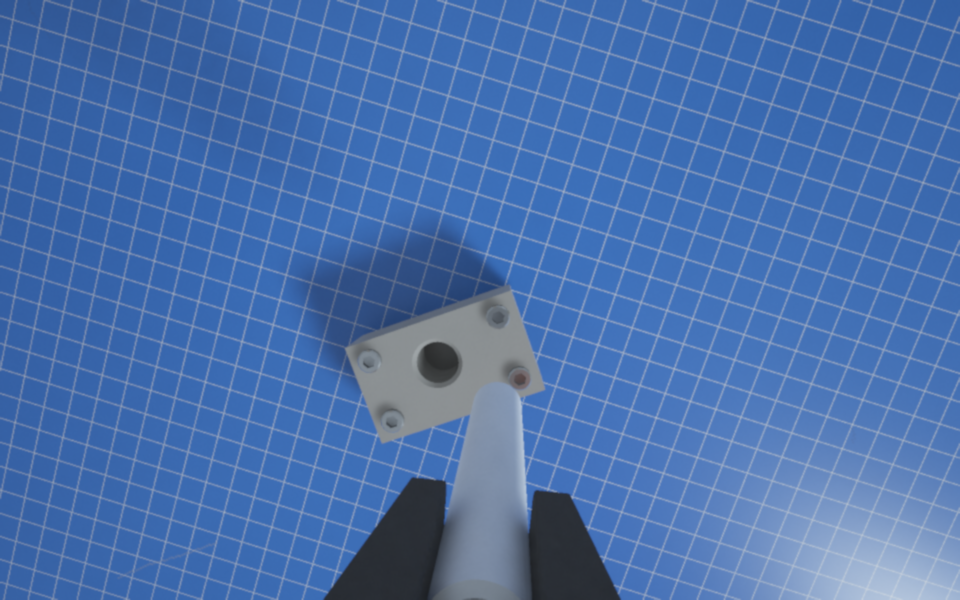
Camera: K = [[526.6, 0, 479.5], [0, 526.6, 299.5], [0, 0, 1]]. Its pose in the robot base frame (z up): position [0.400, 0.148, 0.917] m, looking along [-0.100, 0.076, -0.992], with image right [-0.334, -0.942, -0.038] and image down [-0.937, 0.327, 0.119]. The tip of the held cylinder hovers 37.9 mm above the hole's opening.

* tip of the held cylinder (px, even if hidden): (497, 403)
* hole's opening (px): (437, 363)
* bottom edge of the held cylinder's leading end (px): (497, 422)
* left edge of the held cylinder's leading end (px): (478, 403)
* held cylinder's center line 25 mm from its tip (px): (492, 454)
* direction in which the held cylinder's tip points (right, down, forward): [0.06, -0.12, 0.99]
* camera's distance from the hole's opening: 14.6 cm
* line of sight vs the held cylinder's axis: 18°
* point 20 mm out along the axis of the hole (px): (427, 383)
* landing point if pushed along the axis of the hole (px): (498, 360)
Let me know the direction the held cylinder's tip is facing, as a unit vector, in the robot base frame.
[-0.01, -0.02, -1.00]
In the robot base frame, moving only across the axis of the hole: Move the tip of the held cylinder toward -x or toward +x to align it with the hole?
+x
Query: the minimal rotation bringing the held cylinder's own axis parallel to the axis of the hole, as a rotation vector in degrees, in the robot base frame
[1, -1, 0]
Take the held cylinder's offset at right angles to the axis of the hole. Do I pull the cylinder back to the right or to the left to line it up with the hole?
left
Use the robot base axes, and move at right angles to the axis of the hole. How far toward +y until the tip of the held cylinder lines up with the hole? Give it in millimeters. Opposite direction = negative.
+16.1
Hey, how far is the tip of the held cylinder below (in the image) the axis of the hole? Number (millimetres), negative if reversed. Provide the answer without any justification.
-1.1
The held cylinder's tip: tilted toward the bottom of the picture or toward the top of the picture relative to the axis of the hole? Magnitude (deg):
0°
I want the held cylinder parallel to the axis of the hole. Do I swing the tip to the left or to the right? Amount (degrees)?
1° left
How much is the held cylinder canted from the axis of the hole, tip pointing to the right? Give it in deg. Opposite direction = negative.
+1
